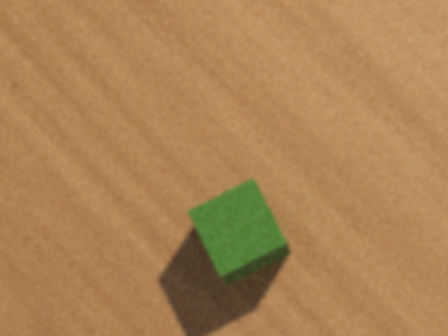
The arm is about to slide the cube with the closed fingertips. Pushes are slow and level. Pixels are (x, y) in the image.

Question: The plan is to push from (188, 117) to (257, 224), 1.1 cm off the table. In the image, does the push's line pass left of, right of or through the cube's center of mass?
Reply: Right of it

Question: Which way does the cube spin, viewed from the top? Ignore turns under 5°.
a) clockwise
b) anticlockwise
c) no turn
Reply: a
